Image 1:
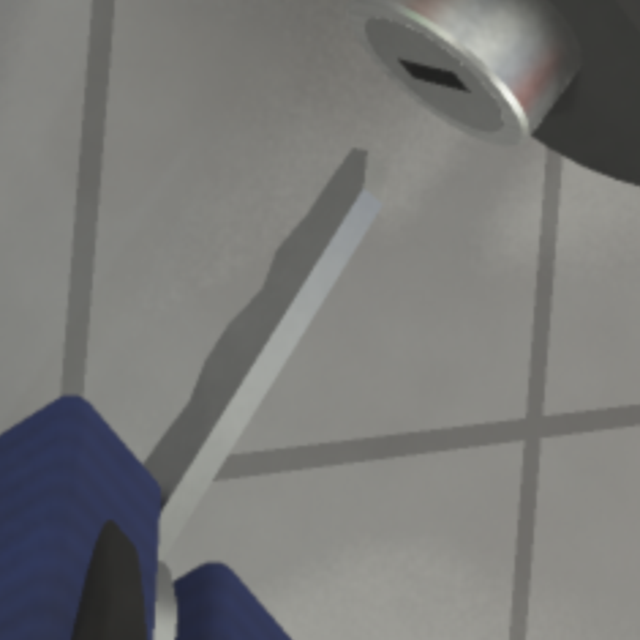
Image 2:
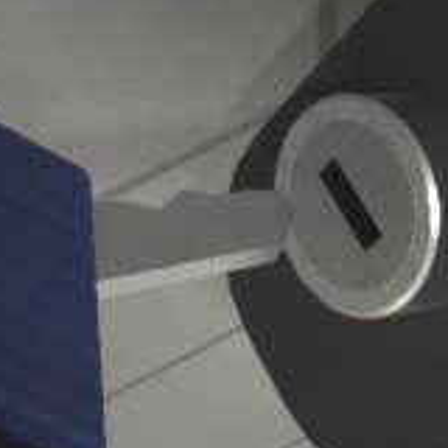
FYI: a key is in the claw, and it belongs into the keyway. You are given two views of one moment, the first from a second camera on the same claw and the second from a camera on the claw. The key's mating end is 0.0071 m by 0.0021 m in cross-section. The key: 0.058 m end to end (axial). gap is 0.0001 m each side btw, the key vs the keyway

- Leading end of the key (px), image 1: (369, 157)
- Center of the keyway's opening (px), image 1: (433, 74)
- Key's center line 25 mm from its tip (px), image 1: (186, 448)
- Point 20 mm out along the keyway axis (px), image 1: (275, 279)
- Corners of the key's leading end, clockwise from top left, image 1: (352, 147), (367, 150), (386, 166), (371, 163)
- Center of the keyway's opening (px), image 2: (349, 204)
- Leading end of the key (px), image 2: (281, 209)
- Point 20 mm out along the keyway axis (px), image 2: (177, 218)
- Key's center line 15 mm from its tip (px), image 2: (138, 237)
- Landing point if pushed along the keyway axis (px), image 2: (349, 203)
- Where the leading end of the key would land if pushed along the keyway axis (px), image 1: (433, 74)
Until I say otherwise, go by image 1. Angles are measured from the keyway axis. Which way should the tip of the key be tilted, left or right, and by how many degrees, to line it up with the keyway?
Right, 5 degrees
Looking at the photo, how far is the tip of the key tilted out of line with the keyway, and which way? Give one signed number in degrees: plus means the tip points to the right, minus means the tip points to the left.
-5°
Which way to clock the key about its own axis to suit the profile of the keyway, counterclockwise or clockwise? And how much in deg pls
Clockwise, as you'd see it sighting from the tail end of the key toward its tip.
Clockwise, 6 deg
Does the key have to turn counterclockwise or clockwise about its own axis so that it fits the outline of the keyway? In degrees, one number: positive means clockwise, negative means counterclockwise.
6
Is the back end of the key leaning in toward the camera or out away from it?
away
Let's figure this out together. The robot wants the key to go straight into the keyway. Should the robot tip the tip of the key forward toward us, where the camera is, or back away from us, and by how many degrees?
Back away from us, 2 degrees.
